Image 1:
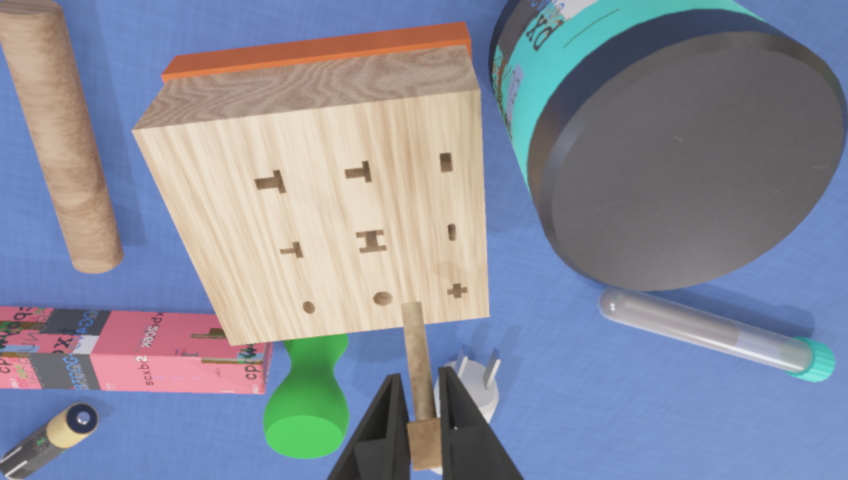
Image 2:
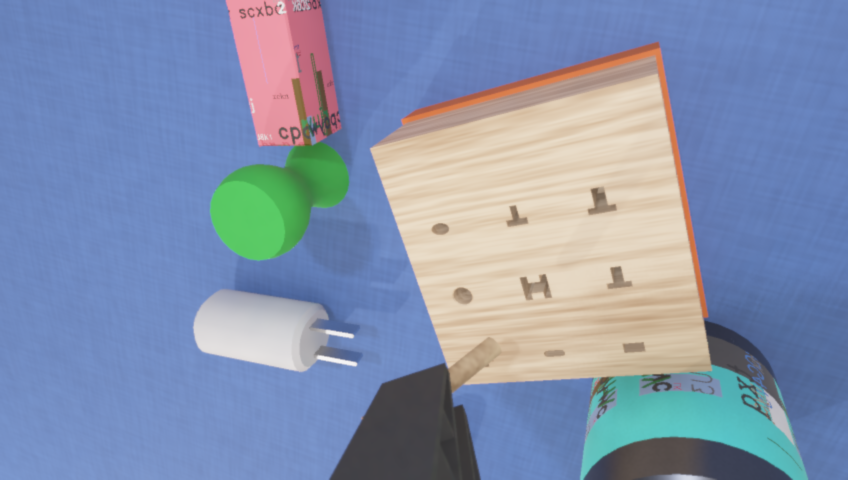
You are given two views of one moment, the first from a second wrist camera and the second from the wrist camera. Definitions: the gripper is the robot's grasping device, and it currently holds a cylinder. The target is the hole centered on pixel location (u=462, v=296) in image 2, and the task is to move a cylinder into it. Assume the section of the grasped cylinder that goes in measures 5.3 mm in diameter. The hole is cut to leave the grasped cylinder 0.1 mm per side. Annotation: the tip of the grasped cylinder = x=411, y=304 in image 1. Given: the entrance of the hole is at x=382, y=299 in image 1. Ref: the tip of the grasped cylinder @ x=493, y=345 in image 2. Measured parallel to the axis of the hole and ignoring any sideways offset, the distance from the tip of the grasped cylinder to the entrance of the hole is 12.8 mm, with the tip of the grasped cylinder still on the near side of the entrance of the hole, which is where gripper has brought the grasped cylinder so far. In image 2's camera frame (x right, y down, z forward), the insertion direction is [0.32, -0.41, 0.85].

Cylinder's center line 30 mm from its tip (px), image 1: x=427, y=429
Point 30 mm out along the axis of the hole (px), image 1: x=383, y=388
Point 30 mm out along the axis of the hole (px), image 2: x=428, y=361
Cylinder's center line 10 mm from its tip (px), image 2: x=466, y=368
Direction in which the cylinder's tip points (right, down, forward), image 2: [0.75, -0.46, 0.48]
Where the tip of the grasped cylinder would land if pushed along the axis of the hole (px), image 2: x=504, y=319
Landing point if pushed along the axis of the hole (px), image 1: x=409, y=270
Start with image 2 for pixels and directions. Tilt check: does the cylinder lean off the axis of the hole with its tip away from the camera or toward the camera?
Toward
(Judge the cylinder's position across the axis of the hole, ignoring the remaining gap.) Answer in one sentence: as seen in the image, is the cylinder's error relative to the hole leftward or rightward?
Its error is rightward.
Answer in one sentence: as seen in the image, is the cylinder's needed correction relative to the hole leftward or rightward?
Its needed correction is leftward.
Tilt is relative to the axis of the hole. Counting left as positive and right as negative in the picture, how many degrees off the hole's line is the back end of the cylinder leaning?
25°
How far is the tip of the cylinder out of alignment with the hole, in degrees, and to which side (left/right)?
25 degrees, right
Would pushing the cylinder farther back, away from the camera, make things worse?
Yes
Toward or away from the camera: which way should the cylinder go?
Toward the camera
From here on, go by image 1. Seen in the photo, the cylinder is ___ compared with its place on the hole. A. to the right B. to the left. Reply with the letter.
A
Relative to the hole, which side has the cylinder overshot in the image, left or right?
Right
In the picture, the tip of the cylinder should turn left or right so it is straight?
right
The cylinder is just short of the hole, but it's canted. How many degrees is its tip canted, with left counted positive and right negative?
+5°
